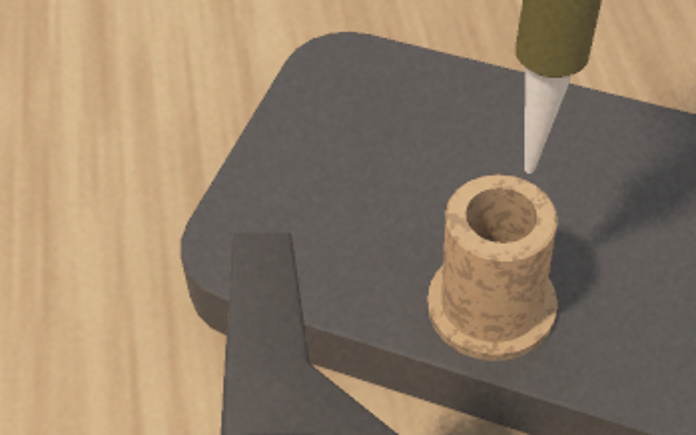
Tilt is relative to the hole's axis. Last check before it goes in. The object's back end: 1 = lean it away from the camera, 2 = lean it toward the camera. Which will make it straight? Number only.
2
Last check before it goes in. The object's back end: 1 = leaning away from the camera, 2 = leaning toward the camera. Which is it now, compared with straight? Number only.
1
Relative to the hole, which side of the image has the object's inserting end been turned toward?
Left
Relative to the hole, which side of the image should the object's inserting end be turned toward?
Right
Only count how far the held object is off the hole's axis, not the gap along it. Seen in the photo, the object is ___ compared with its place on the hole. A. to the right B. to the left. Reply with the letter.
A
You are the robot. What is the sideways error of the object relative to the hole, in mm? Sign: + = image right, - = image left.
+3 mm
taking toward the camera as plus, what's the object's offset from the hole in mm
-1 mm
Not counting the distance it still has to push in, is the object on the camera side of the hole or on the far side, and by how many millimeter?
On the far side, 1 mm.
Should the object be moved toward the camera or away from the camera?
toward the camera
